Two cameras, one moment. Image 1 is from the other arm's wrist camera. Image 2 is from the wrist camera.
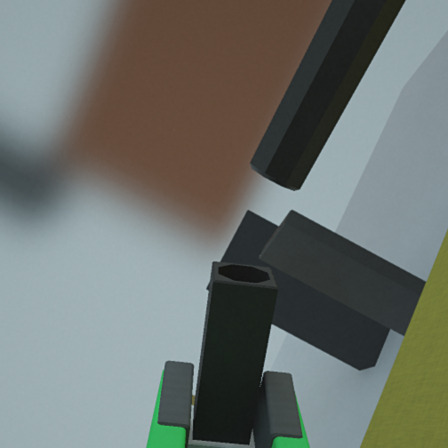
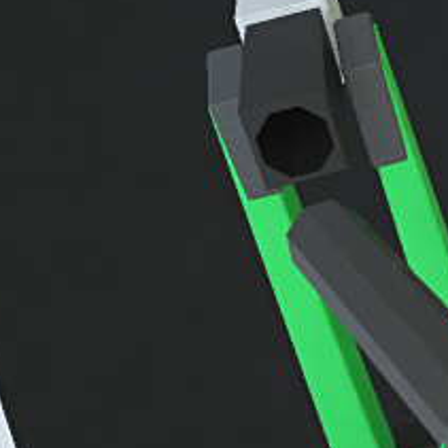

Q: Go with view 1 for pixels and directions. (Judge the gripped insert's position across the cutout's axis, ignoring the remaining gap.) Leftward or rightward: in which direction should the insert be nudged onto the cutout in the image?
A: Leftward
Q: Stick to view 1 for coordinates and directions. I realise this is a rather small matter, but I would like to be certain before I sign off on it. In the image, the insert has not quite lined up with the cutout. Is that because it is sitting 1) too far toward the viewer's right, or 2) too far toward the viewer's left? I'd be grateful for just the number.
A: 1
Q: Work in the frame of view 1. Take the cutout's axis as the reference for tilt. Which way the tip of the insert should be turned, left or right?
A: It should be turned to the right.
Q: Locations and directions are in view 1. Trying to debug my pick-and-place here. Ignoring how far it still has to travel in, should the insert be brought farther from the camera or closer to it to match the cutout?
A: Farther
